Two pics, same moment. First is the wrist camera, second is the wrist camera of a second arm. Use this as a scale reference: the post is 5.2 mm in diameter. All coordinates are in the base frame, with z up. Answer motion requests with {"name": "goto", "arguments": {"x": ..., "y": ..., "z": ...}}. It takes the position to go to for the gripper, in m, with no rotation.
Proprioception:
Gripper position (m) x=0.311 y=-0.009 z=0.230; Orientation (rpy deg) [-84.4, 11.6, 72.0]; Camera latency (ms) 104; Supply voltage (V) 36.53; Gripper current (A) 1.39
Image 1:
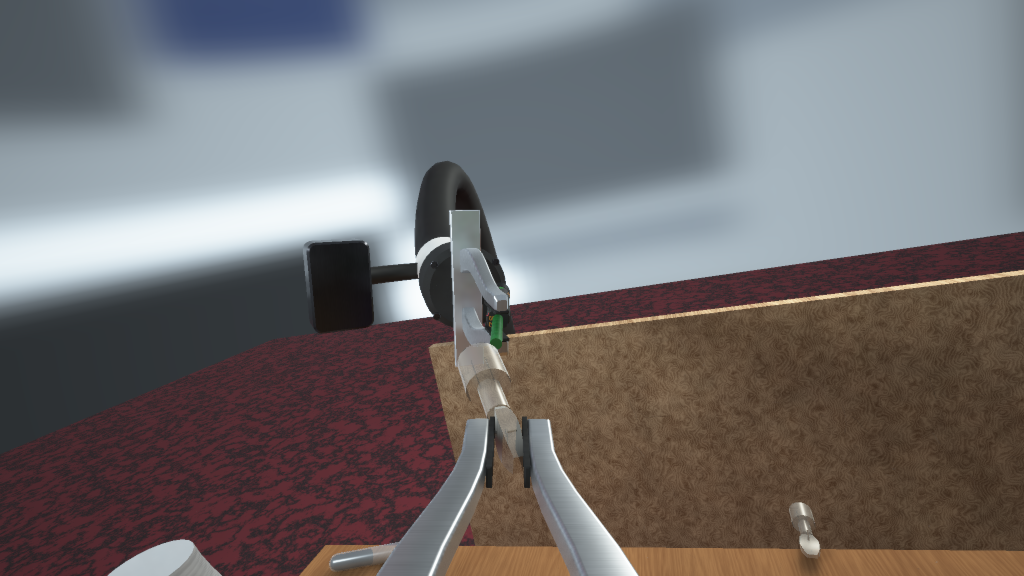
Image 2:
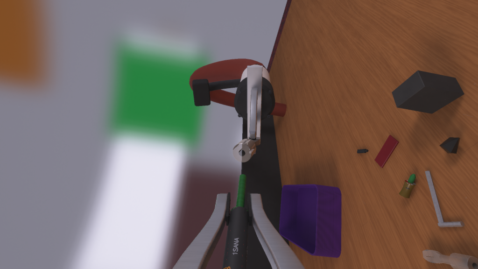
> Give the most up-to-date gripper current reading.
1.39 A
